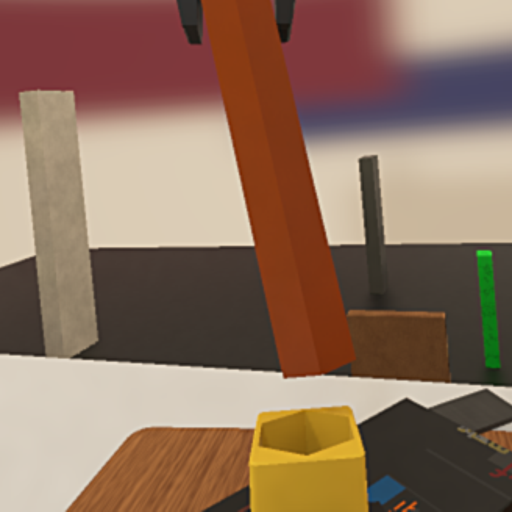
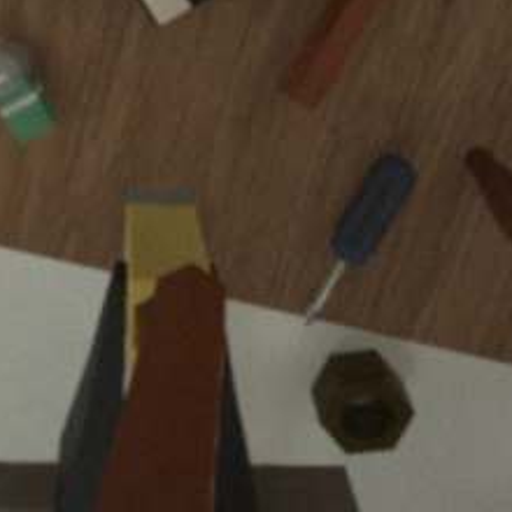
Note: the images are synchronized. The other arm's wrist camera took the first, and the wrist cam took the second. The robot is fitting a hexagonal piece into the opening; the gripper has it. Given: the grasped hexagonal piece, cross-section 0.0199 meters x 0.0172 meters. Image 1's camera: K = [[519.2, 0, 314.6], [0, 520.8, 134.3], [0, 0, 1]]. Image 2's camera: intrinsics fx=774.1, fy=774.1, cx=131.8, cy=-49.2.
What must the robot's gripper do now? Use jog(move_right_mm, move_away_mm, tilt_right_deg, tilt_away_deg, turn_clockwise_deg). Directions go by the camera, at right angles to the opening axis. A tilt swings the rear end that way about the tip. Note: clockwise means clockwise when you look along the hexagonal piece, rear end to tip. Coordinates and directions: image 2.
jog(-6.1, 11.6, 10, 3, 0)
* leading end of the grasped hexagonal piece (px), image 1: [318, 363]
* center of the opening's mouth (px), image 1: [305, 430]
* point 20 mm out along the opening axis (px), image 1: [300, 332]
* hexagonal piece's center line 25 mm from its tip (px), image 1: [295, 258]
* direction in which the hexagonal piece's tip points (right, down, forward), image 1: [0.23, 0.96, -0.14]
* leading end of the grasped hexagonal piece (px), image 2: [191, 300]
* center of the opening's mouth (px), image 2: [170, 327]
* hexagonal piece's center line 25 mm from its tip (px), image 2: [181, 358]
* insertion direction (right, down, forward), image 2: [-0.02, -0.07, 1.00]
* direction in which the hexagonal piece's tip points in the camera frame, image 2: [0.16, -0.05, 0.99]
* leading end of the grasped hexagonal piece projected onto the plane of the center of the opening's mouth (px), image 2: [187, 281]
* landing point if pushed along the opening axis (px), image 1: [321, 406]

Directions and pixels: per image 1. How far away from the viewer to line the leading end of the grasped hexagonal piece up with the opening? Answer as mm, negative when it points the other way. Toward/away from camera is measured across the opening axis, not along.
-12.6
